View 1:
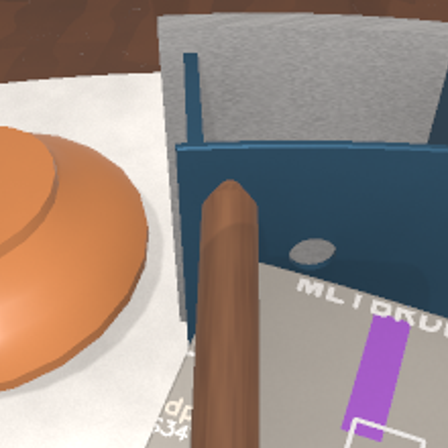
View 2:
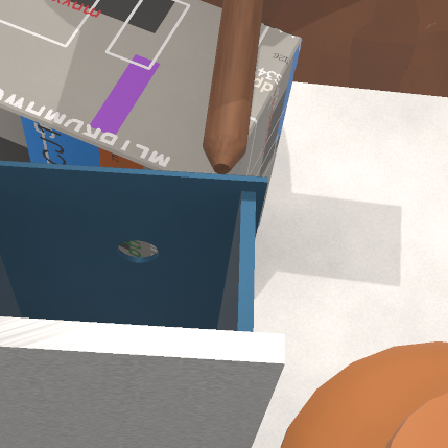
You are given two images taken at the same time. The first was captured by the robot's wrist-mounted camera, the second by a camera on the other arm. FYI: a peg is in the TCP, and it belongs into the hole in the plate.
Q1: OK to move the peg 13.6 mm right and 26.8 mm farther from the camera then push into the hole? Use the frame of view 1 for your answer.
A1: Not yet. Swing the peg's rear end 4 deg right, pivoting on its leading end. Then make that move, and guide it straight in.
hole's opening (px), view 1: (312, 254)
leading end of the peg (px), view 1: (230, 187)
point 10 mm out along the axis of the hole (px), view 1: (319, 292)
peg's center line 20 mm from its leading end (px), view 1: (228, 275)
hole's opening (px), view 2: (138, 246)
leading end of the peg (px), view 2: (221, 169)
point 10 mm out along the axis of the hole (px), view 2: (141, 210)
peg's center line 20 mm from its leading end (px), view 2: (231, 95)
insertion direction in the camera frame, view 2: [-0.05, 0.92, -0.38]
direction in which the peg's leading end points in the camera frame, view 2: [-0.13, 0.91, -0.38]
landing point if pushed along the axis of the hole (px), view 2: (220, 188)
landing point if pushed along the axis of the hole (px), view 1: (228, 168)

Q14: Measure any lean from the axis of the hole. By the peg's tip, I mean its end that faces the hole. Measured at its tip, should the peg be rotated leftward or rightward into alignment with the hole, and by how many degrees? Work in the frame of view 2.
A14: Rightward, 4°

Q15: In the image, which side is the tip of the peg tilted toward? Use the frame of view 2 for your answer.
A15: Left

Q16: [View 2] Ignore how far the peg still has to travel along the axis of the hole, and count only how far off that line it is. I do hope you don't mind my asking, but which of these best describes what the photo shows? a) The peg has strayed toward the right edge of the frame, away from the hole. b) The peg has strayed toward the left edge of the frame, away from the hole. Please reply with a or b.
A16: a

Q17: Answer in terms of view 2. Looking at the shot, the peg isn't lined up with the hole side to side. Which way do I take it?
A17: Left
